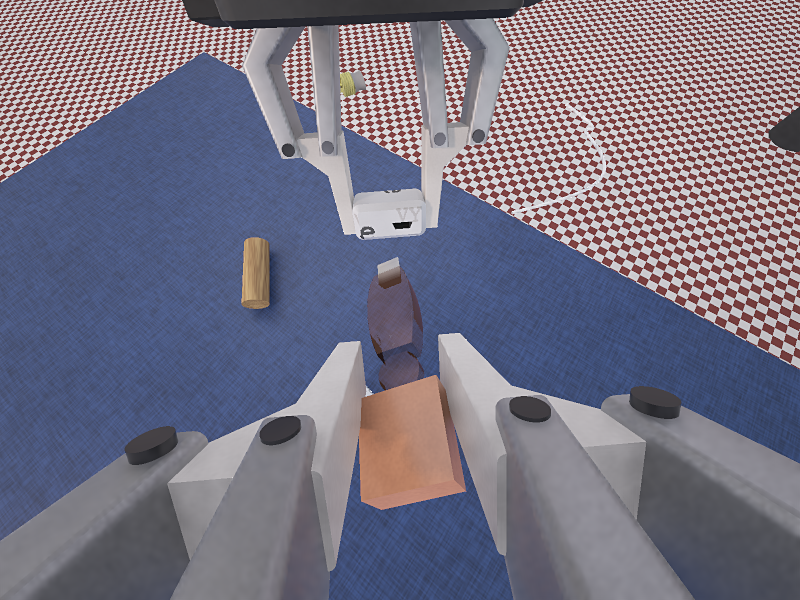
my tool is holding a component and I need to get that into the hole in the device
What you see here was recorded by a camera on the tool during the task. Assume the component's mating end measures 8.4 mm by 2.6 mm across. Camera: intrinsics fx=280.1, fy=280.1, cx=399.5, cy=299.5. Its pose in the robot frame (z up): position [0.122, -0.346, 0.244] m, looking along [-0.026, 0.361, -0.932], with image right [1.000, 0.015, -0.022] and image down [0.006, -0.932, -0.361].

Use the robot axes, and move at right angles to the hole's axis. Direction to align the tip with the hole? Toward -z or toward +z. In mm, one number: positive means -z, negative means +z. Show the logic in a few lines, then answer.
Move to the right ≈ 7.3 mm, along [0.99, 0.12, 0.03]
Move further from the camera ≈ 0.0 mm, along [0.08, -0.45, -0.89]
z: 7.3 × 0.03 + 0.0 × -0.89 = 0.2 mm
Answer: -0.2

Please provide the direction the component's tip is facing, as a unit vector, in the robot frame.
[-0.11, 0.89, -0.45]

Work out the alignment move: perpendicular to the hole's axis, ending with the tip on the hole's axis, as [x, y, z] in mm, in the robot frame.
[7.2, 0.9, 0.2]

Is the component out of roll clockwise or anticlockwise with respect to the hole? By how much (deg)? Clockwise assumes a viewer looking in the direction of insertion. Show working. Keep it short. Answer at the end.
Across its tip, its midline runs from (379, 267) to (399, 259)
Matched to the hole, that would run from (378, 264) to (399, 262)
So it's rolled about 20° anticlockwise
Answer: anticlockwise, 20 degrees

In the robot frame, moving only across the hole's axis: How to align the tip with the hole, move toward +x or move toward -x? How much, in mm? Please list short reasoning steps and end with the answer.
Move to the right ≈ 7.3 mm, along [0.99, 0.12, 0.03]
Move further from the camera ≈ 0.0 mm, along [0.08, -0.45, -0.89]
x: 7.3 × 0.99 + 0.0 × 0.08 = 7.2 mm
Answer: +x, 7.2 mm
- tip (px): (389, 263)
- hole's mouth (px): (402, 225)
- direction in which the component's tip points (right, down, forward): [-0.09, -0.66, 0.74]
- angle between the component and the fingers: 30 degrees
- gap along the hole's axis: 28.9 mm
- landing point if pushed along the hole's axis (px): (386, 227)
